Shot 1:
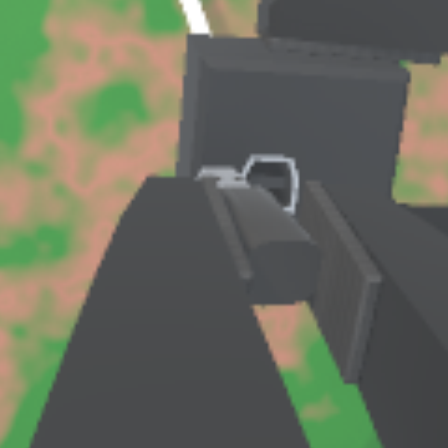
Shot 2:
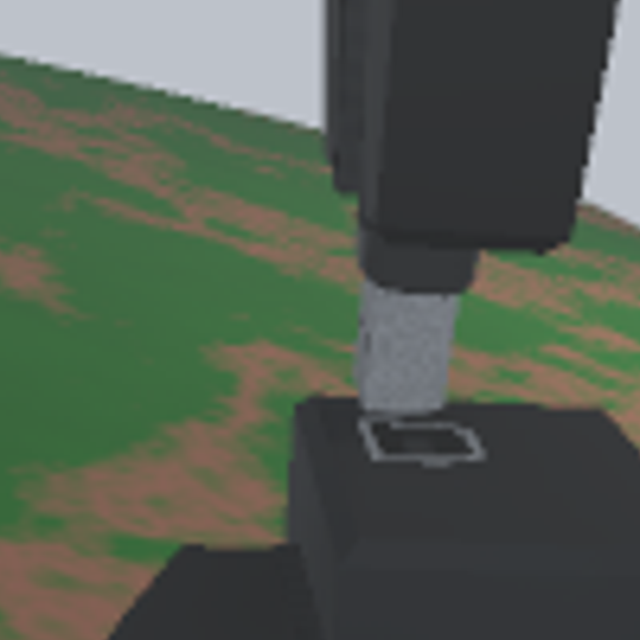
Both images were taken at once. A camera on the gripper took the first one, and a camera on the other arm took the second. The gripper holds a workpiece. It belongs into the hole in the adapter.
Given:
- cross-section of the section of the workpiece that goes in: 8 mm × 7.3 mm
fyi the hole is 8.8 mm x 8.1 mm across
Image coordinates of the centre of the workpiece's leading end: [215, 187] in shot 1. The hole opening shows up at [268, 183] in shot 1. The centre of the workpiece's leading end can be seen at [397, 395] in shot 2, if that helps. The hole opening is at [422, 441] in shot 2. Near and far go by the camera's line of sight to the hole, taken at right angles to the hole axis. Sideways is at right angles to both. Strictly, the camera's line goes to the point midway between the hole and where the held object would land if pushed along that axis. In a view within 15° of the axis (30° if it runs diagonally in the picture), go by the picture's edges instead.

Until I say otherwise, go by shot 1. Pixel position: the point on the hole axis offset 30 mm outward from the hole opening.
[309, 259]

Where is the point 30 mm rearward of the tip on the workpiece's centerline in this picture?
[274, 263]

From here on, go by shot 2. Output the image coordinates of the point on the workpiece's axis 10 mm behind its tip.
[410, 291]

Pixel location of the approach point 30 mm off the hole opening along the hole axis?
[452, 84]

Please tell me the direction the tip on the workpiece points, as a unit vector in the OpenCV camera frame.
[-0.04, 0.87, 0.50]

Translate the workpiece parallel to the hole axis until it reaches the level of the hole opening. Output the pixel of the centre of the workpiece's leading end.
[396, 406]

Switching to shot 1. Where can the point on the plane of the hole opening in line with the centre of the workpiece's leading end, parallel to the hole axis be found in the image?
[214, 185]

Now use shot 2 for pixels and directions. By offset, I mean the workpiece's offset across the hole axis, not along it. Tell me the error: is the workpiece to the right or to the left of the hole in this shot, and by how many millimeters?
To the left, 2.5 millimeters

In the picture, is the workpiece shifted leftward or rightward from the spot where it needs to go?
It's shifted leftward.

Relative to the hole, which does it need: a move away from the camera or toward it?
toward

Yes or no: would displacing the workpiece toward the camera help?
Yes

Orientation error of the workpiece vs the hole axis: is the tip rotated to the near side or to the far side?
far side

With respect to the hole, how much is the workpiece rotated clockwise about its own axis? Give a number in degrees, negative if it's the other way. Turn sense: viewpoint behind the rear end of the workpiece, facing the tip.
0
